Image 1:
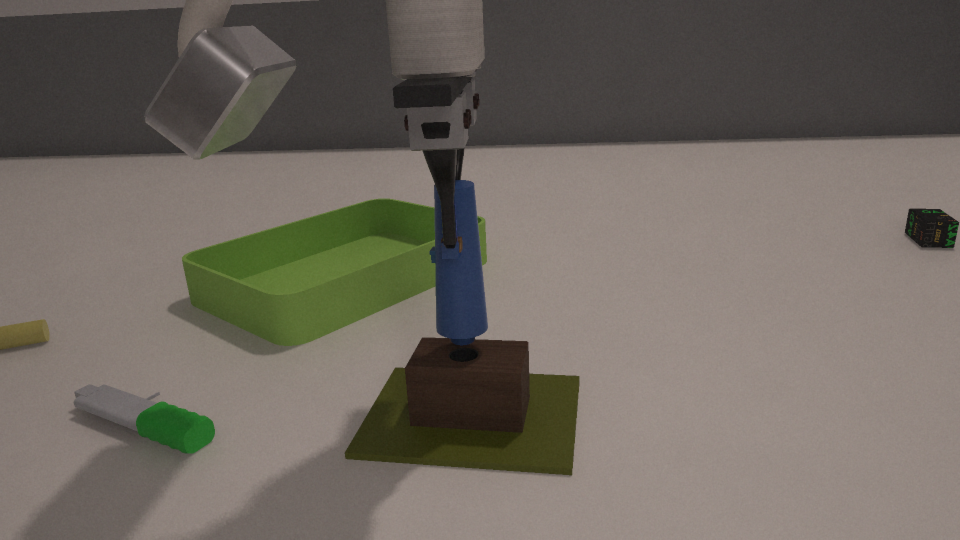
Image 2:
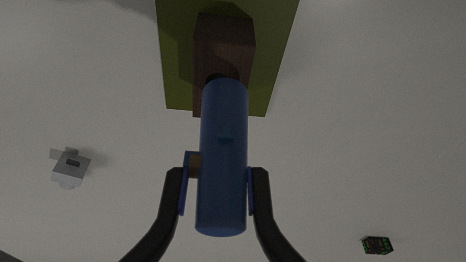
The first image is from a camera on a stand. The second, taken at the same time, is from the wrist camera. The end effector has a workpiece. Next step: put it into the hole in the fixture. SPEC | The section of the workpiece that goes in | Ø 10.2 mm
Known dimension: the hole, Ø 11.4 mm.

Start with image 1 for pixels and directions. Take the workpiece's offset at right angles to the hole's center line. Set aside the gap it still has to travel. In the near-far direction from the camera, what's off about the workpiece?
It's too far from the camera.
